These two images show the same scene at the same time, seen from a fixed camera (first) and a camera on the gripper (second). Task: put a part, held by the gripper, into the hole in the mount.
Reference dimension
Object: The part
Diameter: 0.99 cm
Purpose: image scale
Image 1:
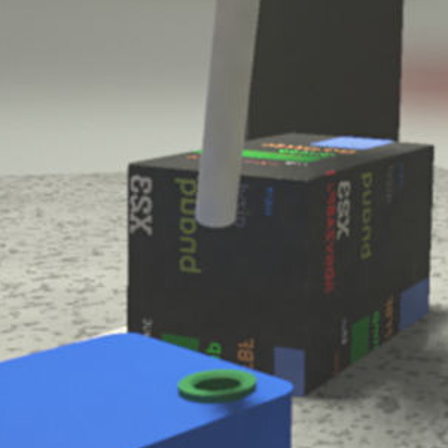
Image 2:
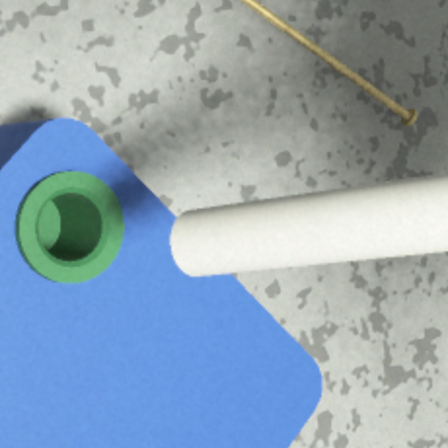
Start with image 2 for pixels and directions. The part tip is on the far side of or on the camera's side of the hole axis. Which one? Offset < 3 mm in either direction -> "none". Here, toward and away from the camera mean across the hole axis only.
none
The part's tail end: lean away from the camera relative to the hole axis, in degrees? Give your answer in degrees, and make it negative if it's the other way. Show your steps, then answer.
Tip at (193, 243)
30 mm back along its center line: (360, 222)
If it were straight, that would be at (306, 251)
The difference has a component of 59.9 px away from the camera
At about 6.32 px/mm, that's 59.9 / 6.32 = 9.5 mm
Its tail end leans asin(9.5 / 30) = 18° that way, so its tip points towards the camera
Answer: 18
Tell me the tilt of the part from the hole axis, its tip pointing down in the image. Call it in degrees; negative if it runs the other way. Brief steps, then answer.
Tip at (193, 243)
30 mm back along its center line: (360, 222)
If it were straight, that would be at (306, 251)
The difference has a component of 33.5 px up in the image
At about 7.7 px/mm, that's 33.5 / 7.7 = 4.4 mm
Its tail end leans asin(4.4 / 30) = 8° that way, so its tip points down in the image
Answer: 8
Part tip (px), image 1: (215, 217)
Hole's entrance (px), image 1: (217, 381)
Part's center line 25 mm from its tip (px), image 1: (224, 131)
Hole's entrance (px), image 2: (73, 227)
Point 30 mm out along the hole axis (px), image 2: (150, 232)
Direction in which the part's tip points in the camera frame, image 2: [-0.78, 0.13, 0.61]
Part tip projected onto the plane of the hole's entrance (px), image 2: (73, 233)
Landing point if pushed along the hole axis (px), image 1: (213, 381)
